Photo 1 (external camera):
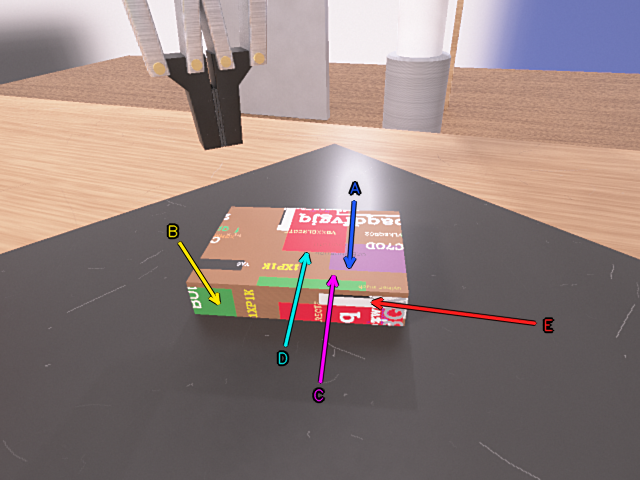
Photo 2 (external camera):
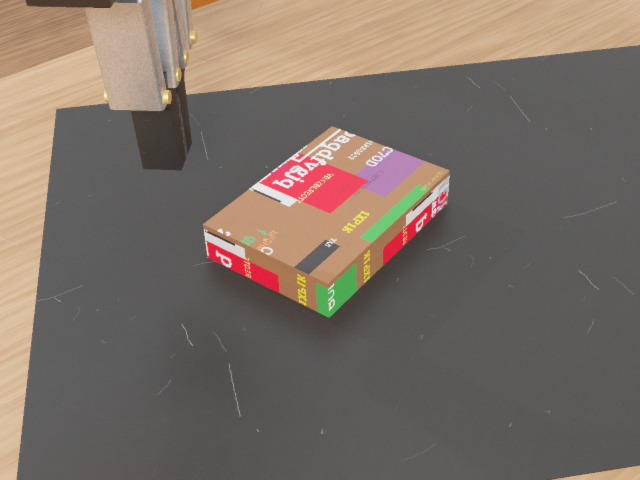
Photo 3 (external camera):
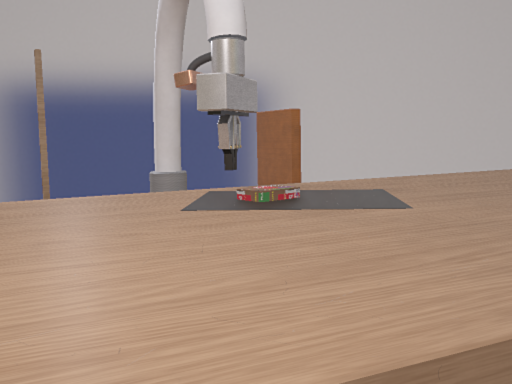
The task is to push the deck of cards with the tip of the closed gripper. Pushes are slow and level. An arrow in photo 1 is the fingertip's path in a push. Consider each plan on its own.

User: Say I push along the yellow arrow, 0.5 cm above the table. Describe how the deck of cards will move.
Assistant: It slides, and turns counterclockwise by about 25° (seen from above).

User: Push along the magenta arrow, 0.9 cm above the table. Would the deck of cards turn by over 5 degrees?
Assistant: Yes
